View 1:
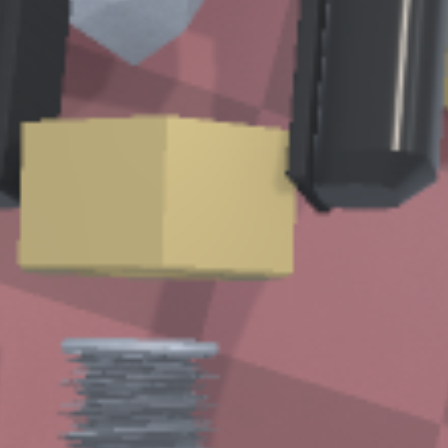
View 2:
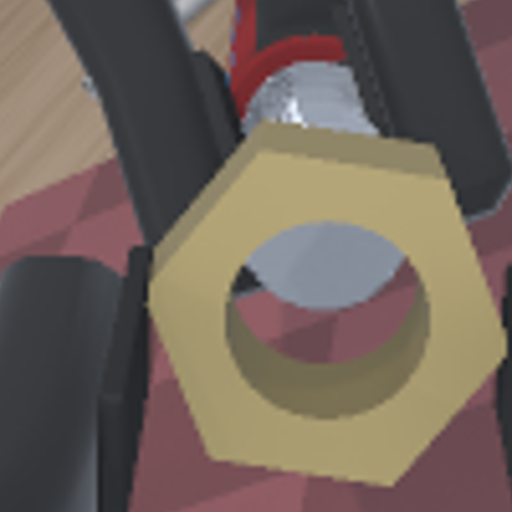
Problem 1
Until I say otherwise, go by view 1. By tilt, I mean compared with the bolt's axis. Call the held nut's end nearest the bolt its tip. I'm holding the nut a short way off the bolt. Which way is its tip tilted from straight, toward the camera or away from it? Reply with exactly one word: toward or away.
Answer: away

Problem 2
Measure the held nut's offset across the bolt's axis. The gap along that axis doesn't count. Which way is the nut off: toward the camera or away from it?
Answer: Away from the camera, 1.4 mm.

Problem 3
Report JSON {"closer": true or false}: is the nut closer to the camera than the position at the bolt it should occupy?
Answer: {"closer": false}

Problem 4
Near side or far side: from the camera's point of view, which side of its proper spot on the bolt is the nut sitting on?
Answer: Far side

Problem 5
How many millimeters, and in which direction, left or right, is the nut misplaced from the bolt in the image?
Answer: 0.6 mm, right

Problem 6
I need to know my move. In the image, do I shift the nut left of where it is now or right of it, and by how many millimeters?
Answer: Left of it, 0.6 mm
